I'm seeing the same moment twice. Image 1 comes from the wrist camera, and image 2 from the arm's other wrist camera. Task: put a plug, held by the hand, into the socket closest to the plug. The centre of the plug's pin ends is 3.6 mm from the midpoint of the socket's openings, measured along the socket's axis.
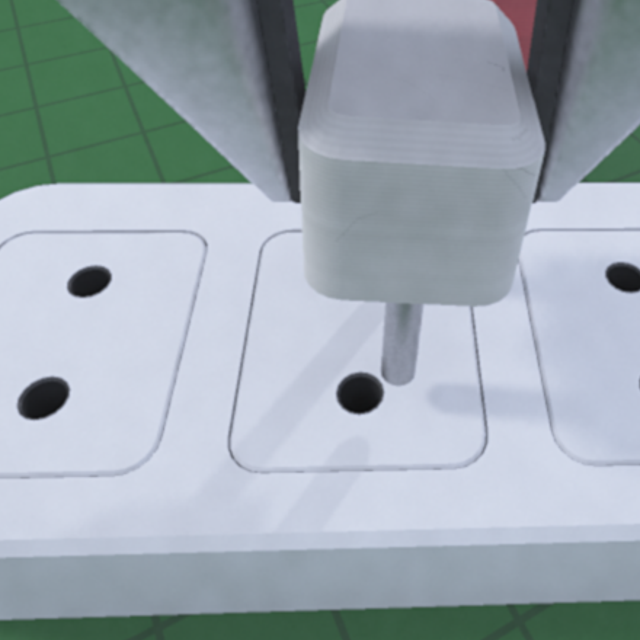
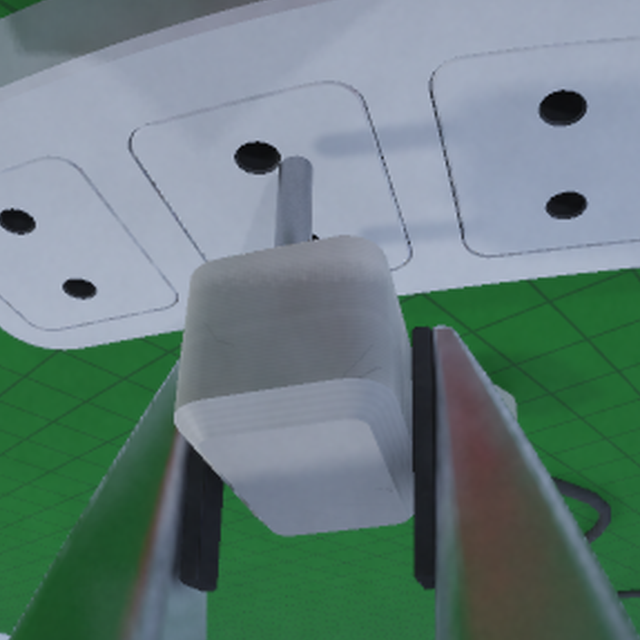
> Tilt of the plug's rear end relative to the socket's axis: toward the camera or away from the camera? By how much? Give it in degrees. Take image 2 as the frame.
Toward, 5 degrees
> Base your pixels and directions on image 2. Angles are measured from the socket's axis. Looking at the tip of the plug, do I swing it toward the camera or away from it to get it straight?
Toward
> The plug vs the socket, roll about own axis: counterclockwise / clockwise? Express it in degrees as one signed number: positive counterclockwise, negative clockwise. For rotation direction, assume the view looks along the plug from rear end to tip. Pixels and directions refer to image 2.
-2
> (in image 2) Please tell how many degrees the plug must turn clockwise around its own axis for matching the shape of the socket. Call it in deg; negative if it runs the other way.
-2
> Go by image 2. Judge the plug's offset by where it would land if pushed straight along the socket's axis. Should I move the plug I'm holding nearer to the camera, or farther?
I should move it farther.
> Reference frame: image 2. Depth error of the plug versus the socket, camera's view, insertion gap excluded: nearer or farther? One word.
nearer
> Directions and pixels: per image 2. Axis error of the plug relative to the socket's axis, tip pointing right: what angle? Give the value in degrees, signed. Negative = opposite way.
-1
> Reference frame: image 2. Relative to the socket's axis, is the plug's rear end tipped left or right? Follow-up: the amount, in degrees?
Right, 1 degree
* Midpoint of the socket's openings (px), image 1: (361,331)
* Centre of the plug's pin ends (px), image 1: (398,315)
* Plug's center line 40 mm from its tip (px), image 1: (423,48)
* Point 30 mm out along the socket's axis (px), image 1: (356,168)
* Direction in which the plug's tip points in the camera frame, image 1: [-0.08, 0.78, 0.63]
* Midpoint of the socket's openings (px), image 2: (280,203)
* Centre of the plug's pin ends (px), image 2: (314,216)
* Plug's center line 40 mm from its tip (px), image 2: (314,486)
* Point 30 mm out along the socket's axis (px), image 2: (267,392)
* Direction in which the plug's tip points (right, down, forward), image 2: [-0.05, -0.88, 0.48]
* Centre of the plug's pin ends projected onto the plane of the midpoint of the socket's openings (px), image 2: (315,197)
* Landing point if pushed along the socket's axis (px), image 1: (398,331)
